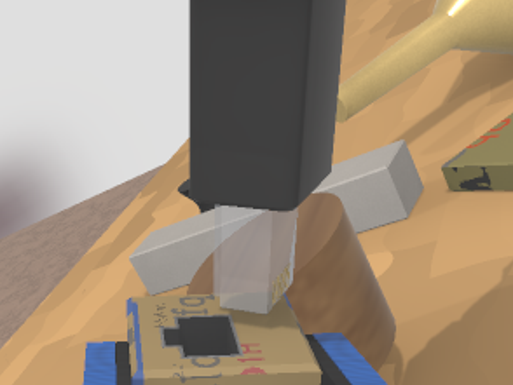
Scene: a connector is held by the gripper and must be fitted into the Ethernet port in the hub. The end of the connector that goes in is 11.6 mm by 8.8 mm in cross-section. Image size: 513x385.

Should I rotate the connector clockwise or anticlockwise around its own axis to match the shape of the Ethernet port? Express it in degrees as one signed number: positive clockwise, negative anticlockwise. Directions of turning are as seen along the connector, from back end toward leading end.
-27.3
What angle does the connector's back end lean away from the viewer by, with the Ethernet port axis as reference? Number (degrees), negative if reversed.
-0.4
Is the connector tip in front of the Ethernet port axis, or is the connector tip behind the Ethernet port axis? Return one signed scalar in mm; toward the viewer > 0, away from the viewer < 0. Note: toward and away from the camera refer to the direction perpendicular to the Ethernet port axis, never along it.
-9
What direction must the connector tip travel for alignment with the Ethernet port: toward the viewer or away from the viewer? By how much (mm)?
9 mm toward
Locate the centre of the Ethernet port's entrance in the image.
(207, 335)
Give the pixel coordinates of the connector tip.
(257, 295)
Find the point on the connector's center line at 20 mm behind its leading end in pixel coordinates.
(263, 148)
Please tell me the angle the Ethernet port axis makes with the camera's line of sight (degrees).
64.7
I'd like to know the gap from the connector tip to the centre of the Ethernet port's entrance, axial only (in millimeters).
2
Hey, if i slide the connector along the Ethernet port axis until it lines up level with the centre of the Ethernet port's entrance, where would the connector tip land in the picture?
(256, 310)
